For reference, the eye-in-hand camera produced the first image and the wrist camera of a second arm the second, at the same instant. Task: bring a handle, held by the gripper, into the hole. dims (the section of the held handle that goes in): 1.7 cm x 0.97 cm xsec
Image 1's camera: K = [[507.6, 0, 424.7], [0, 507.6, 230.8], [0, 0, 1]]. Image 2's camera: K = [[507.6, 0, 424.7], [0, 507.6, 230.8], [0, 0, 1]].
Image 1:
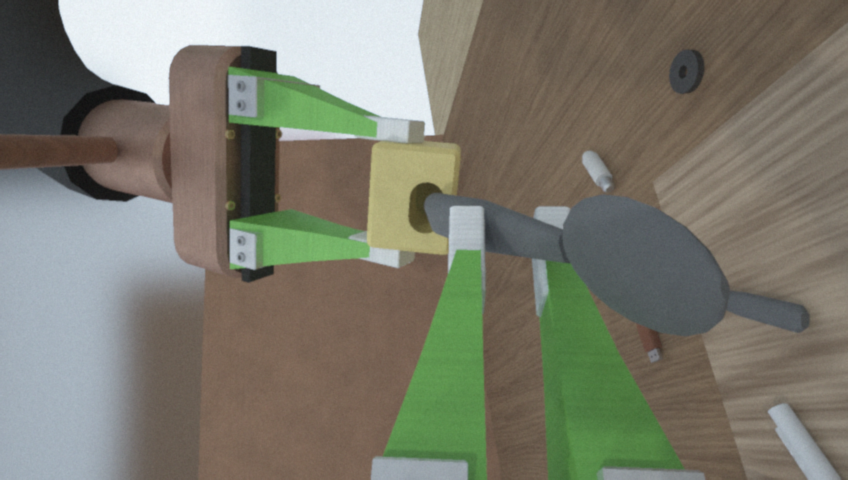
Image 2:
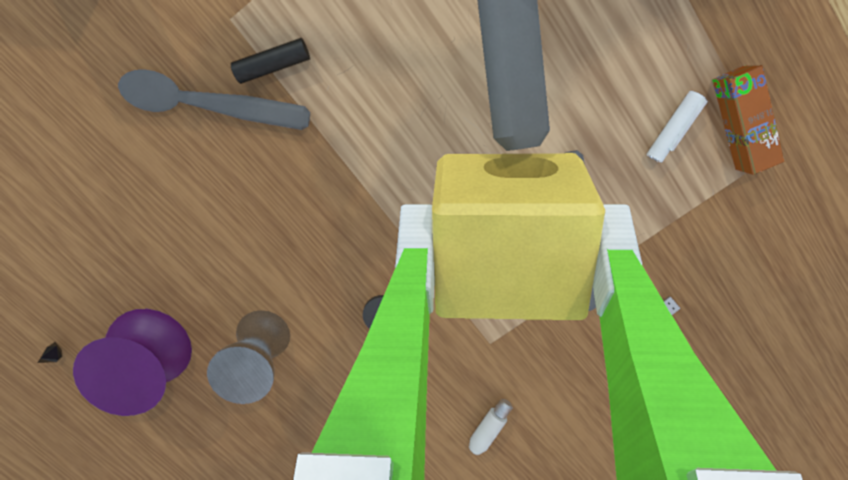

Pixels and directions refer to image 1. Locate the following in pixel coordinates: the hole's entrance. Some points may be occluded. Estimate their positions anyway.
[425, 208]

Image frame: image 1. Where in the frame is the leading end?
[435, 213]

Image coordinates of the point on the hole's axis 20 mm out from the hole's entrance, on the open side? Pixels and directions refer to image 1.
[422, 218]

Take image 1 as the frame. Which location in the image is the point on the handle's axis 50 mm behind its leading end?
[491, 227]

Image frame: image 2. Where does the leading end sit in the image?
[523, 148]

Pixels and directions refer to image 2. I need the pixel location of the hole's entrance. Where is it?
[520, 167]

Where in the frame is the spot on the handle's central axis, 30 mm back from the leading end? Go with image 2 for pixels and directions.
[511, 40]

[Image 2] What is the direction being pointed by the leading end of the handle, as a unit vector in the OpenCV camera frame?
[0.14, 0.98, 0.16]

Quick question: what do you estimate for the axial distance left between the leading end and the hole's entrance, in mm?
4 mm

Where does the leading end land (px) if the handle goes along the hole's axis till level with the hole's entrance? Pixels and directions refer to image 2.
[522, 161]

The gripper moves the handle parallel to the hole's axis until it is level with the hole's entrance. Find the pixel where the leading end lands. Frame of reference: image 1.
[436, 211]

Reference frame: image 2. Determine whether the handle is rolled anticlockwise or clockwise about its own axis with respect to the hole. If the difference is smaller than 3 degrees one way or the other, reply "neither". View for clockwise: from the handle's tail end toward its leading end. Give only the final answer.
anticlockwise

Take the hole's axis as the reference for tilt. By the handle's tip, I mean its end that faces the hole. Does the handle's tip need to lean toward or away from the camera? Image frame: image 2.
It needs to lean away from the camera.

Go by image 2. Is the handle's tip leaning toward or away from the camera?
It's leaning toward the camera.

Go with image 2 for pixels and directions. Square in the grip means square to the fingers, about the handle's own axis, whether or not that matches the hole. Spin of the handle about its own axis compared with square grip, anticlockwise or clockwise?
anticlockwise

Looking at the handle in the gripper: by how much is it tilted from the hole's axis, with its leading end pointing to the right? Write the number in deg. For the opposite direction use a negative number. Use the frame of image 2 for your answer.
10

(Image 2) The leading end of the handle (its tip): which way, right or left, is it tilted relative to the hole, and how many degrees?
Right, 10°

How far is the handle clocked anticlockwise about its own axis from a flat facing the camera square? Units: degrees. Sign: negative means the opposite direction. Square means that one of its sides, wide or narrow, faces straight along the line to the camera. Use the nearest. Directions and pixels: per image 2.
29

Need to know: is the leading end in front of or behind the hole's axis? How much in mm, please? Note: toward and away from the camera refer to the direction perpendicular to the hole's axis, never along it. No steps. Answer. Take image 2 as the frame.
behind, 4 mm

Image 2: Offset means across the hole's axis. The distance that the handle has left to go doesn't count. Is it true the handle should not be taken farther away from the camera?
Yes

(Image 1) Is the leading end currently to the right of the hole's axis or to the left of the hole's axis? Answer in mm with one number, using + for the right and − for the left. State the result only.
4

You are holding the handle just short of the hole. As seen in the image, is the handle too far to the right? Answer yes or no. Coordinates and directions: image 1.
Yes

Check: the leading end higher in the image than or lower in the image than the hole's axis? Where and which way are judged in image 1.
lower

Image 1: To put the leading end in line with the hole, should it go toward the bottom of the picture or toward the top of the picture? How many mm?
up, 1 mm
